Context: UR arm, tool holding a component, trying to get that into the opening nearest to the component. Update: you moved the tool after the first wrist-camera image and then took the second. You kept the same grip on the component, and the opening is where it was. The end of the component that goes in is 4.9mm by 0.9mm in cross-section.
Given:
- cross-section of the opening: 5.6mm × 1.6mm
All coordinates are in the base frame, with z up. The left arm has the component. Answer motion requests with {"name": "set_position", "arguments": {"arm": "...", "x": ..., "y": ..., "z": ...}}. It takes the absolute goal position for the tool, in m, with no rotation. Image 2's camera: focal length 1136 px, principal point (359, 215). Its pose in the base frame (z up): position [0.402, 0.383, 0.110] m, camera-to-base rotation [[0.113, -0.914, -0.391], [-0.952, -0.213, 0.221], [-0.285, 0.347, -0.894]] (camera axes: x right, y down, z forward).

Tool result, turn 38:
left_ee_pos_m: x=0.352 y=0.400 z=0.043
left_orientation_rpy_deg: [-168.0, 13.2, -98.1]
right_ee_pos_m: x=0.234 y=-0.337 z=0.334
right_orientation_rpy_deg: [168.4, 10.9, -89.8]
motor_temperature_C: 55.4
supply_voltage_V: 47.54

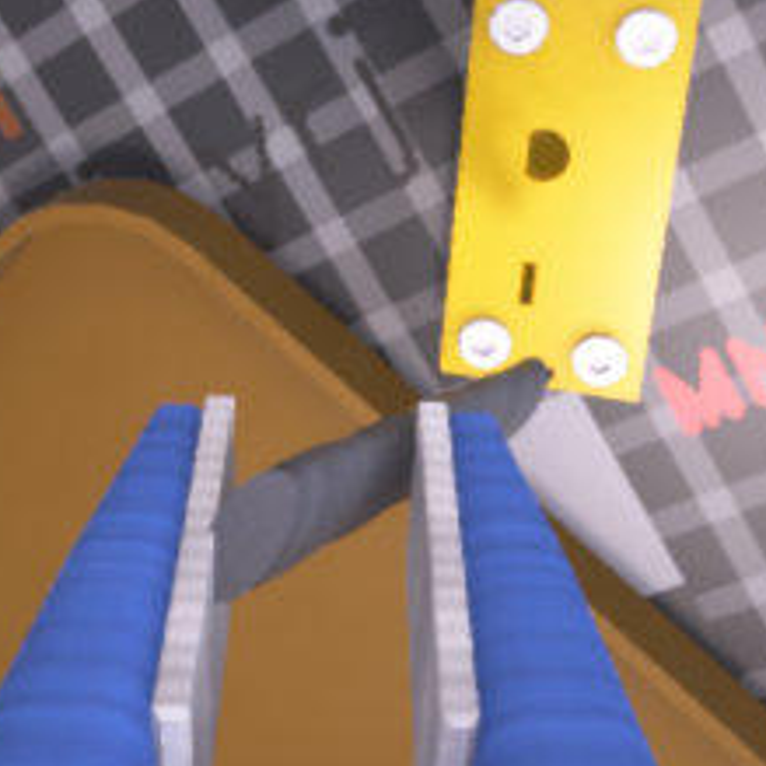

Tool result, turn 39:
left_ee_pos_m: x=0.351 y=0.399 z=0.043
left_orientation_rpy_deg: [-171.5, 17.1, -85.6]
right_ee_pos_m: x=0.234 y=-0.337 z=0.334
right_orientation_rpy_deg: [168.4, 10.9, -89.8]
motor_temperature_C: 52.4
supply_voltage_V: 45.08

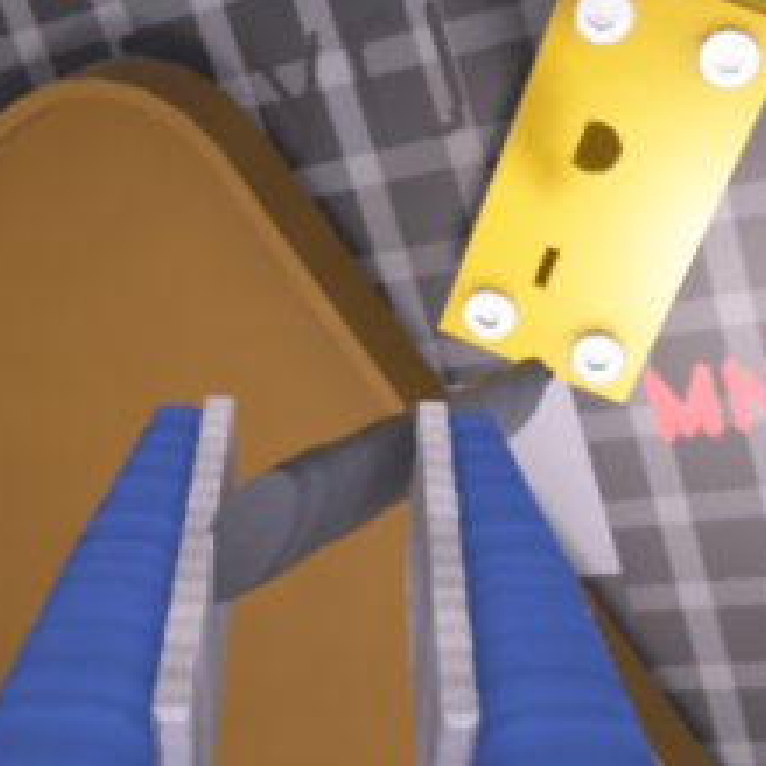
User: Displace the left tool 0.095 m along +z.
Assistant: {"name": "set_position", "arguments": {"arm": "left", "x": 0.351, "y": 0.399, "z": 0.138}}
